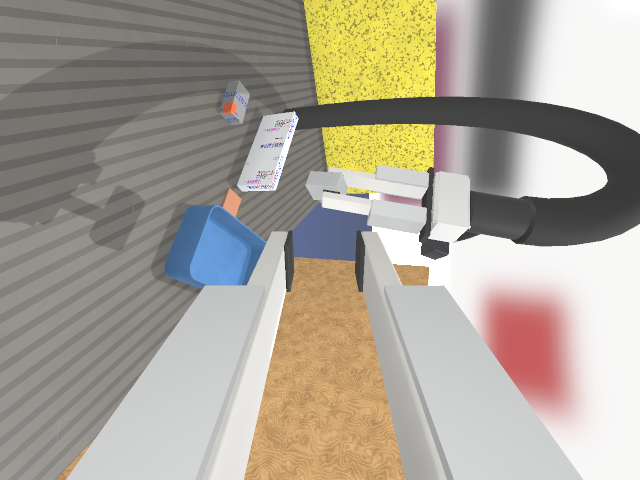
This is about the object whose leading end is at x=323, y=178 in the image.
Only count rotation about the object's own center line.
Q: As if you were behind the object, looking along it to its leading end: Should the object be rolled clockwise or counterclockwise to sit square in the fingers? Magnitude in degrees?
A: Clockwise, 5°
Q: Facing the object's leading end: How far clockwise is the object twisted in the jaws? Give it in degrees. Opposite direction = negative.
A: 5
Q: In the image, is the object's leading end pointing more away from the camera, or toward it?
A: Toward
